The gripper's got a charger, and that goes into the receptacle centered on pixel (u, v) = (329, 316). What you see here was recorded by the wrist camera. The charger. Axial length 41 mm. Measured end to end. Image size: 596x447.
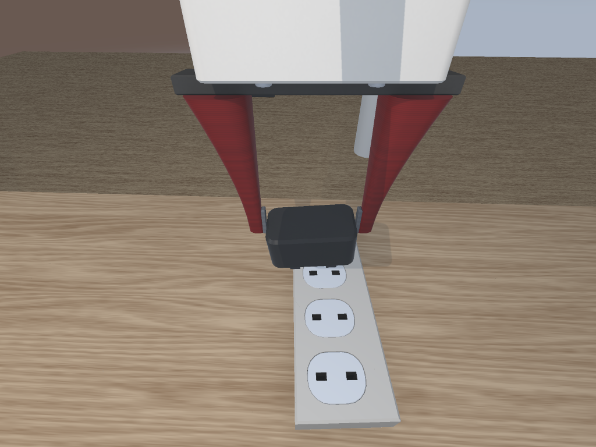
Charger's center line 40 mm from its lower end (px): (310, 223)
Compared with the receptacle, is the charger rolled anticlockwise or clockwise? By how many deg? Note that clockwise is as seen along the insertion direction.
Clockwise, 1 degree
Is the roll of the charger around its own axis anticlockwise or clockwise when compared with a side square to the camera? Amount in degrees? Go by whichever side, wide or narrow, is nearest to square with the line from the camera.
Clockwise, 1 degree
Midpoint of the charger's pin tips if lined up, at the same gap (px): (340, 258)
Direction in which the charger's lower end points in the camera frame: [0.08, 0.66, 0.74]
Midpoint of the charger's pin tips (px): (313, 265)
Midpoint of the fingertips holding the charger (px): (310, 231)
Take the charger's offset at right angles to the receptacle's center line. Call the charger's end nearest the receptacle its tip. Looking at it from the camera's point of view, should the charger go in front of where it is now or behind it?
behind
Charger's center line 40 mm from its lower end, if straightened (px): (316, 218)
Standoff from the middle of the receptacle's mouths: 79.3 mm
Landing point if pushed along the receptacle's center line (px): (308, 323)
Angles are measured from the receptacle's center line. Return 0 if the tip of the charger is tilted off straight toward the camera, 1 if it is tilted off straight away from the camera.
1
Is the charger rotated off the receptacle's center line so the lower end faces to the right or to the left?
Right
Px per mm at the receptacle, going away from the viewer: 1.1
